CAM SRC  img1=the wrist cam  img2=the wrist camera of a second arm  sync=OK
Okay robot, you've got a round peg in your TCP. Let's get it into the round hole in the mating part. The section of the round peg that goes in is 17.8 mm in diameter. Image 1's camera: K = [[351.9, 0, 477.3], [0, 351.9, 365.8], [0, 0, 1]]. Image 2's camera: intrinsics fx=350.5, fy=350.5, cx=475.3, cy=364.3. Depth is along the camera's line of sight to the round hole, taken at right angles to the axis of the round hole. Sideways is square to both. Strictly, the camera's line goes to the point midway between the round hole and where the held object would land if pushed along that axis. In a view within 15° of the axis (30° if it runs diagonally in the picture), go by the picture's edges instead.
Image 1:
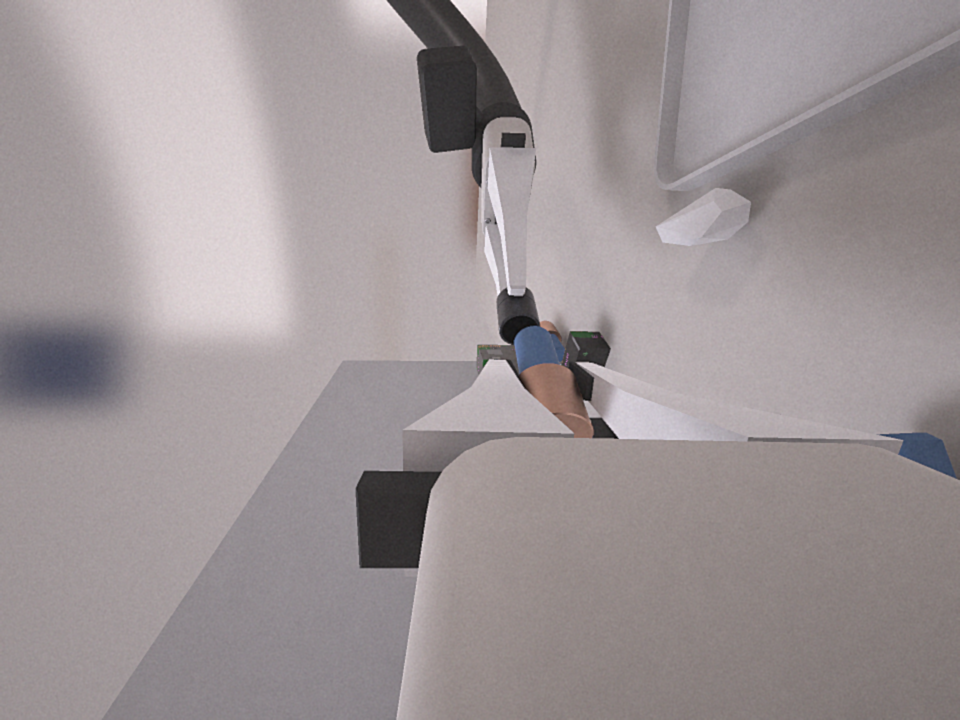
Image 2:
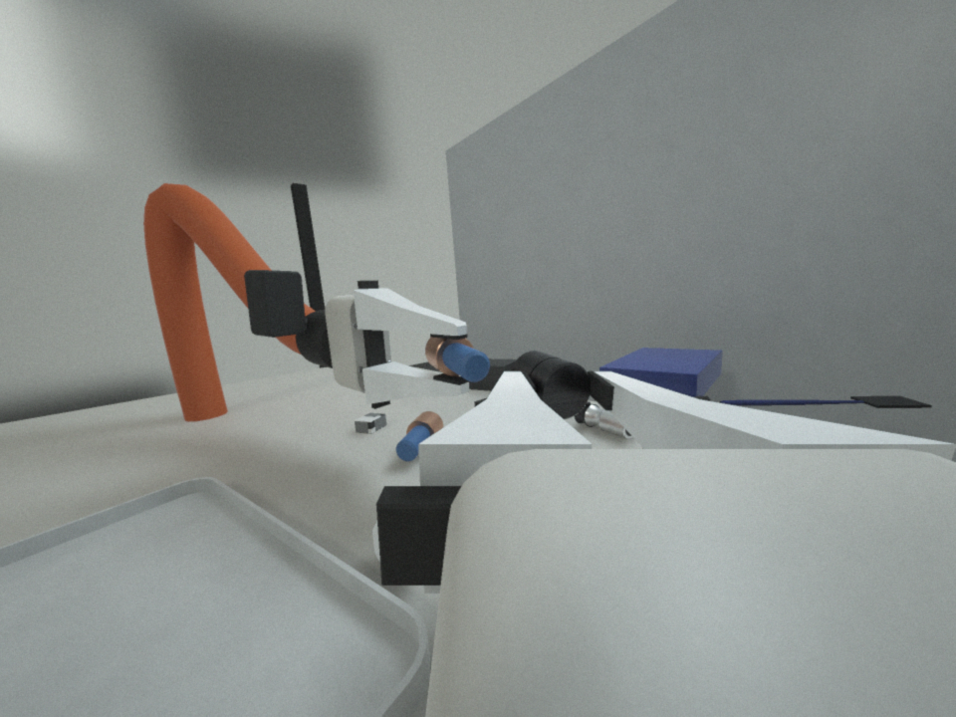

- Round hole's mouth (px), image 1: (519, 330)
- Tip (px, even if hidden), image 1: (532, 339)
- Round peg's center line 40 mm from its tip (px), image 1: (546, 398)
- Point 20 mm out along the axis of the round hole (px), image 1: (523, 353)
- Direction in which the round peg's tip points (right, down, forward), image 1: [-0.02, -0.65, 0.76]
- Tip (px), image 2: (476, 367)
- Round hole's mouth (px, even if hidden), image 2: (532, 375)
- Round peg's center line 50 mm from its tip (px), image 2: (447, 352)
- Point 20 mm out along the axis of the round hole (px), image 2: (515, 366)
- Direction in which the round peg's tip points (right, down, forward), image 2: [0.39, 0.20, -0.90]
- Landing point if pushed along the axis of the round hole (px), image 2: (497, 380)
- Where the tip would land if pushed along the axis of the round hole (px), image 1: (525, 303)

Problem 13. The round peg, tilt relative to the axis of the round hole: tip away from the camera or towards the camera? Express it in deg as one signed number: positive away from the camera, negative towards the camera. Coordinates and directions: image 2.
3.7

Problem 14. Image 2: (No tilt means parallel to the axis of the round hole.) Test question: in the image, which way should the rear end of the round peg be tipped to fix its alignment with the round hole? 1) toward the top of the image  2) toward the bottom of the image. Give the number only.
1

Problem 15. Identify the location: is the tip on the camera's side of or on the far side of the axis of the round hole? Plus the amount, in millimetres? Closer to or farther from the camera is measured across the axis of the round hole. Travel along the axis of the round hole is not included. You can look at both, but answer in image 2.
Camera's side, 15.2 mm
